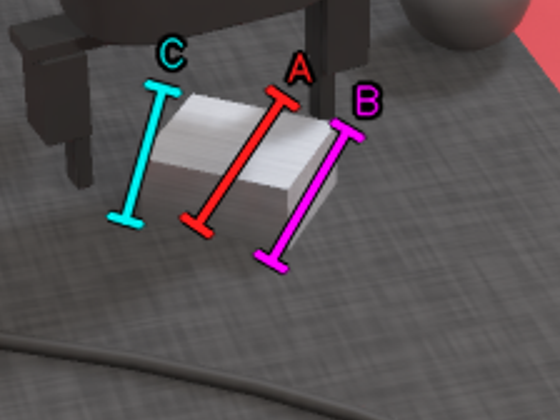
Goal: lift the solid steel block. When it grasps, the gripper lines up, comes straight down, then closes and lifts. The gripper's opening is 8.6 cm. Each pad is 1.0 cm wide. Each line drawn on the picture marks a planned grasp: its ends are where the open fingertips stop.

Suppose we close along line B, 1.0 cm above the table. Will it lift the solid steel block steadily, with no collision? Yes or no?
Yes
